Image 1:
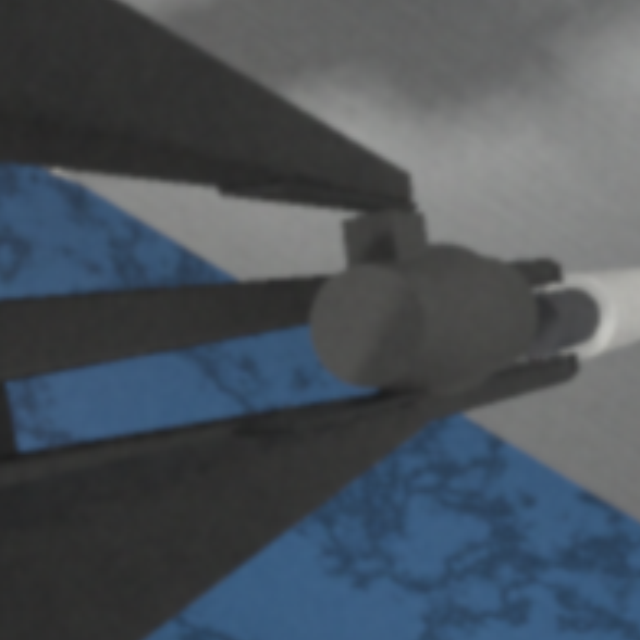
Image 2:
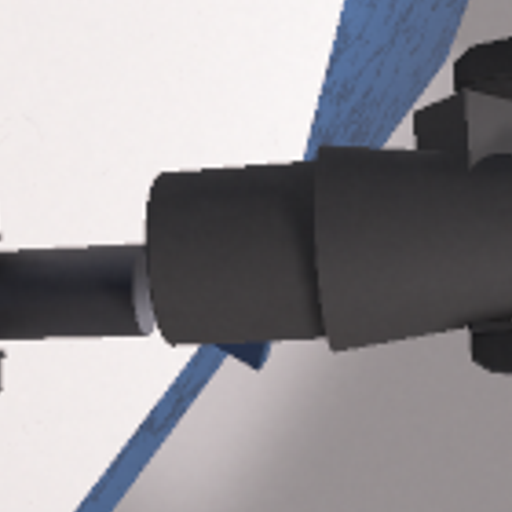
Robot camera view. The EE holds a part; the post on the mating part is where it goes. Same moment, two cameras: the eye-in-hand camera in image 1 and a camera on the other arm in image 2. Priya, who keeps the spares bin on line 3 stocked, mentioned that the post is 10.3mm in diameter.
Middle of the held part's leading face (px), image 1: [480, 314]
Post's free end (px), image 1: [529, 325]
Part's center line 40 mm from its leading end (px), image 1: [371, 325]
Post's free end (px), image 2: [146, 289]
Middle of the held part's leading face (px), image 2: [165, 259]
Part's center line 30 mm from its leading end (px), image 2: [455, 240]
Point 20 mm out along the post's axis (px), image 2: [325, 281]
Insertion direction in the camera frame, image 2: [-0.97, 0.04, 0.26]
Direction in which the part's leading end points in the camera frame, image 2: [-0.98, 0.06, 0.21]
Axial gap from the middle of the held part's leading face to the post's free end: 0.41 cm
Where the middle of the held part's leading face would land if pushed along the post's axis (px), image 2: [129, 261]
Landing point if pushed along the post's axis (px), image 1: [490, 313]

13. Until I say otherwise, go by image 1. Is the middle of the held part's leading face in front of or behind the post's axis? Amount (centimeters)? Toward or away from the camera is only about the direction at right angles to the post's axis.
Behind, 0.61 cm

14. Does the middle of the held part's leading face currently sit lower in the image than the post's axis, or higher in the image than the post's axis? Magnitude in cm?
Higher, 0.31 cm

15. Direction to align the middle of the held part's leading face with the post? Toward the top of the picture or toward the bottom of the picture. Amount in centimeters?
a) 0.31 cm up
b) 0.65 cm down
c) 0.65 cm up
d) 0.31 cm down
d

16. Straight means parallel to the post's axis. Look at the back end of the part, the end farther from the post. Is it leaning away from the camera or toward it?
Toward it

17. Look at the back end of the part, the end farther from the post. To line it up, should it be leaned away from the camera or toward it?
Away
